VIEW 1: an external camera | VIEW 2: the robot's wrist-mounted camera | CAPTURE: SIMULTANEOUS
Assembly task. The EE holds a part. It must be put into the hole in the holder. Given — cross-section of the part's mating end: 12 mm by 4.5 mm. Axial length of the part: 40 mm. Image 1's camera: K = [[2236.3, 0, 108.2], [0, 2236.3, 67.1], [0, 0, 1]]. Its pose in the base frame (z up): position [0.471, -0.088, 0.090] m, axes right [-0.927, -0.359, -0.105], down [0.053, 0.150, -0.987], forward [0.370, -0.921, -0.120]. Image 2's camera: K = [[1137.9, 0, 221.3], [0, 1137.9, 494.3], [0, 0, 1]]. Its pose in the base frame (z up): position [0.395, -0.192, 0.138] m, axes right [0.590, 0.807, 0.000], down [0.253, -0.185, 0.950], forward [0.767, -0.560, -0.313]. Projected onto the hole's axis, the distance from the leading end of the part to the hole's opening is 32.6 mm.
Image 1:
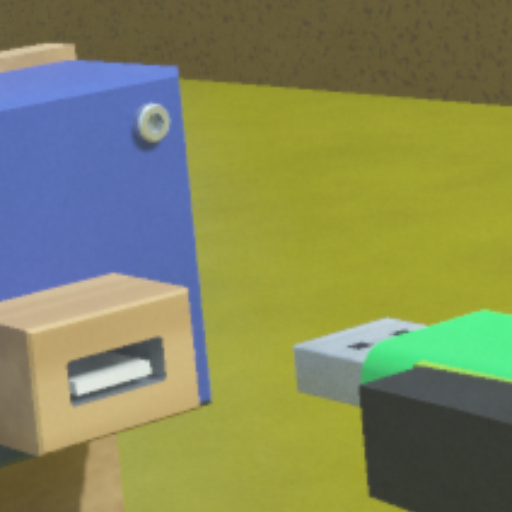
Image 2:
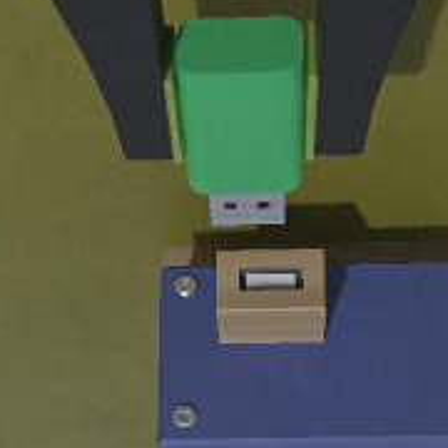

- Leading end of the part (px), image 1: (342, 354)
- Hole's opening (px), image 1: (117, 371)
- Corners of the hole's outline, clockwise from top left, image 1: (66, 361), (162, 335), (166, 380), (71, 408)
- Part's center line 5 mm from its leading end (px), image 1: (378, 362)
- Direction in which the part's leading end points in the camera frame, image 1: [-0.58, -0.05, 0.81]
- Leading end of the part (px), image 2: (248, 213)
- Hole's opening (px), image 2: (270, 278)
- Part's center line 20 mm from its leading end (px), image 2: (244, 138)
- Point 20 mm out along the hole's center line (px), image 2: (270, 222)
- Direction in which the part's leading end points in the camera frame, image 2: [0.05, 0.32, 0.95]
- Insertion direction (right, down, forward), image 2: [0.04, 0.31, 0.95]
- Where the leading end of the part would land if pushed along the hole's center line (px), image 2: (251, 306)
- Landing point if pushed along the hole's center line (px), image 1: (139, 309)
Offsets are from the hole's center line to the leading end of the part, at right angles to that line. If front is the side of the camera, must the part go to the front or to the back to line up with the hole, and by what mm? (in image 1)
To the front, 1.0 mm.
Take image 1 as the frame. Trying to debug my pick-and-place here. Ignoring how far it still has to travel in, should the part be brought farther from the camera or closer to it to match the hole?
Closer
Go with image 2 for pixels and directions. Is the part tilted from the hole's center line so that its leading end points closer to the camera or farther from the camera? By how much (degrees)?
0 deg
